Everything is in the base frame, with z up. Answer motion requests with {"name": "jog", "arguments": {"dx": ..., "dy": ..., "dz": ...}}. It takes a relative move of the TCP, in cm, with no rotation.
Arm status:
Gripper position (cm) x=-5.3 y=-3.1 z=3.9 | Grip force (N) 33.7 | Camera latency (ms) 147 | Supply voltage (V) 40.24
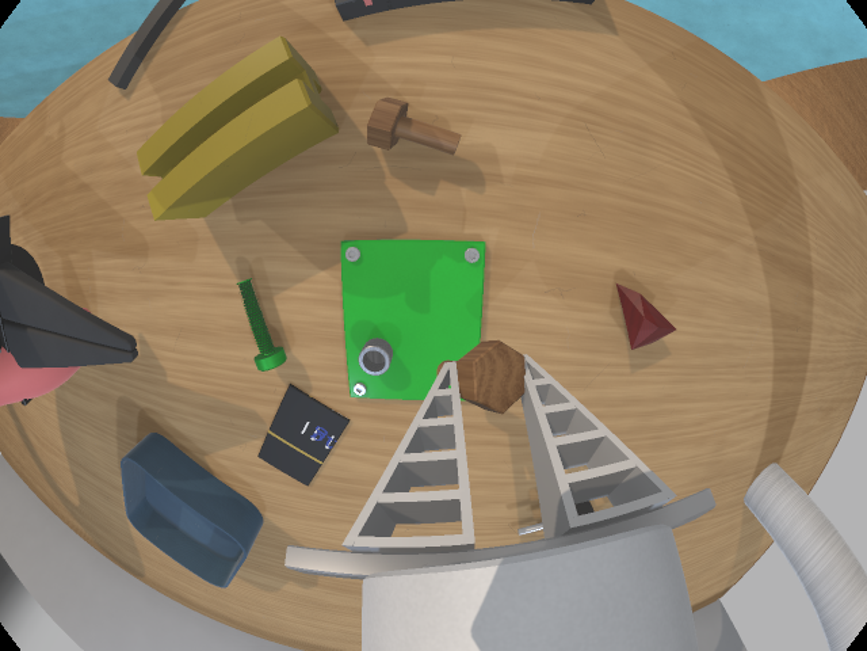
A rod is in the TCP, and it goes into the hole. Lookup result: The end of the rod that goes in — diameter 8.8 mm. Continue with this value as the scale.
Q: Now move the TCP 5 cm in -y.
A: {"name": "jog", "arguments": {"dx": 0.0, "dy": -5.0, "dz": 0.0}}

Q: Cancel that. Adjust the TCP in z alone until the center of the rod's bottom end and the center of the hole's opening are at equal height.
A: {"name": "jog", "arguments": {"dx": 0.0, "dy": 0.0, "dz": -1.2}}

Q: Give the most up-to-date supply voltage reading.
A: 40.24 V
